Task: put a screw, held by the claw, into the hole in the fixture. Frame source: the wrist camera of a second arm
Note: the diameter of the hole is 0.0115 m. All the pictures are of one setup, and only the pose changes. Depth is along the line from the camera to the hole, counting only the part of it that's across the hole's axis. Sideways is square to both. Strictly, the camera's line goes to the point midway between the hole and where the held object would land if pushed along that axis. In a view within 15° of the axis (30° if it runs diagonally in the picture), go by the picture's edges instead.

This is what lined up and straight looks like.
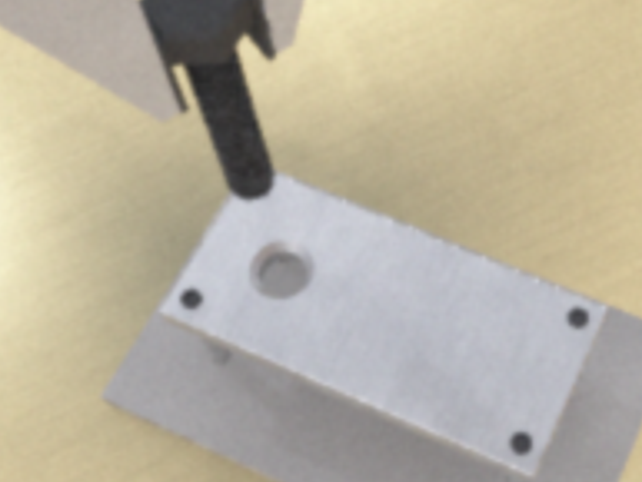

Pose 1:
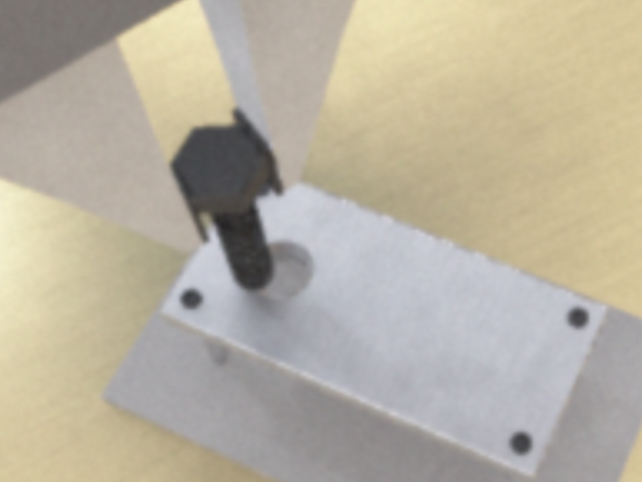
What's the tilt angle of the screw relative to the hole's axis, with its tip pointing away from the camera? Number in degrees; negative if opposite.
+5

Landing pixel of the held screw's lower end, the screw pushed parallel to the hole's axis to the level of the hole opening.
(255, 277)

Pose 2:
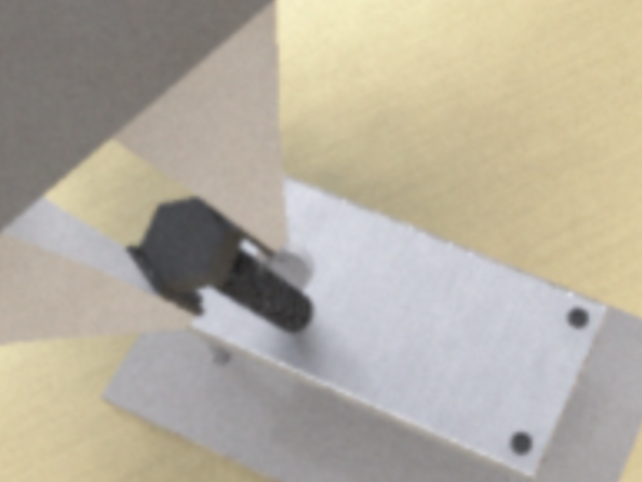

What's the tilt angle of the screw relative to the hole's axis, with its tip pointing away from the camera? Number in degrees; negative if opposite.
+5

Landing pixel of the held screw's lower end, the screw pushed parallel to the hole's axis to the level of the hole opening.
(298, 322)

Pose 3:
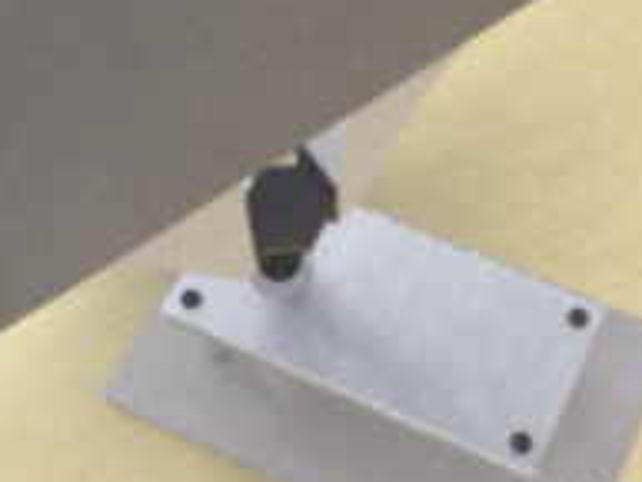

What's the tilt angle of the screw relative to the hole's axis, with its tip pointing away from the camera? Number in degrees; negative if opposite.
+18

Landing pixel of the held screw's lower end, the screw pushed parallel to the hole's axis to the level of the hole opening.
(281, 269)

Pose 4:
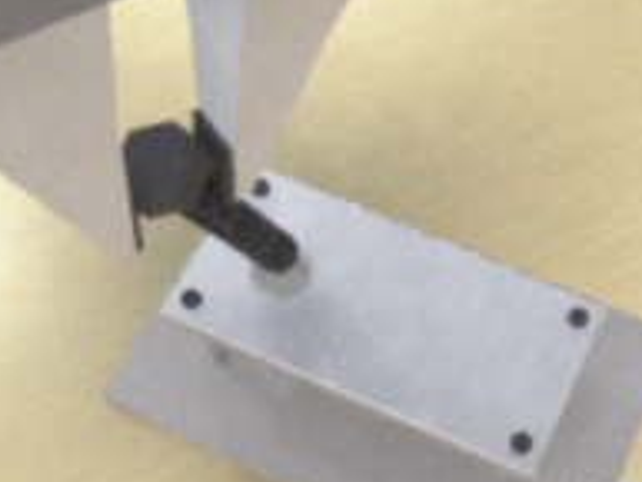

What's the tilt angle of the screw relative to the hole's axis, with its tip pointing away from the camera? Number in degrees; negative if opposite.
+4

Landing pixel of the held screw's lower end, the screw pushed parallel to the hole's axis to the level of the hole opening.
(287, 275)

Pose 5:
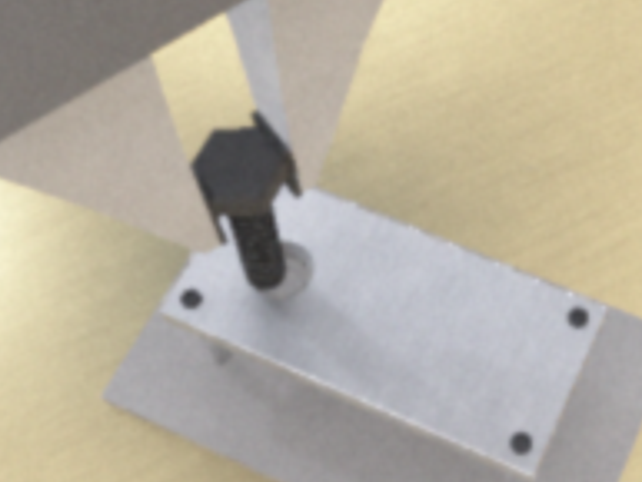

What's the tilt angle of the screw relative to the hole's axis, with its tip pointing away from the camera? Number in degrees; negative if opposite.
+6

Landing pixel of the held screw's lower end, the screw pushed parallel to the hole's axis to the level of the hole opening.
(267, 276)

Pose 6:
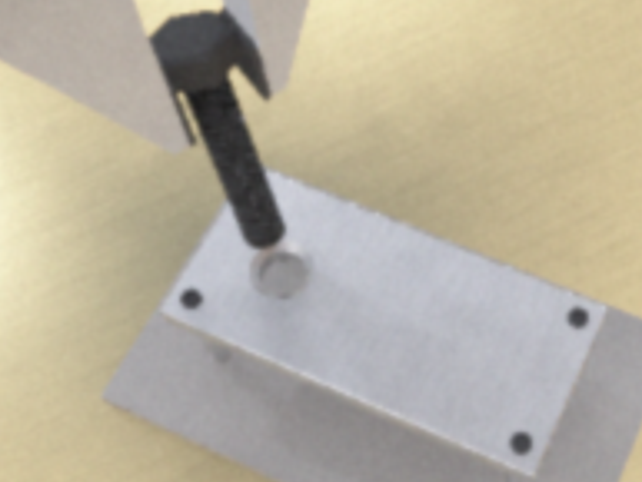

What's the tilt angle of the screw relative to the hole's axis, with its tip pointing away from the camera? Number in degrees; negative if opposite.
-16

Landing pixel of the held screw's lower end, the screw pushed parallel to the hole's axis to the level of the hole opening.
(274, 259)

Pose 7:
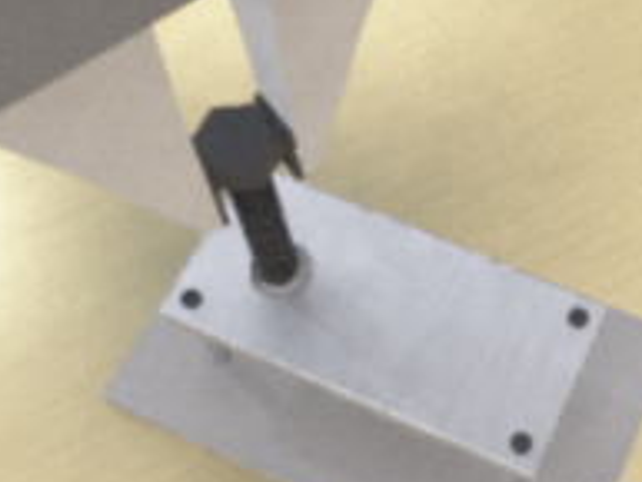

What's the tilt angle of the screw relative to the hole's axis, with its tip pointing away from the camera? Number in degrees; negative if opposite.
0

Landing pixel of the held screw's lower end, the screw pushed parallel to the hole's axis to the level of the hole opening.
(279, 270)
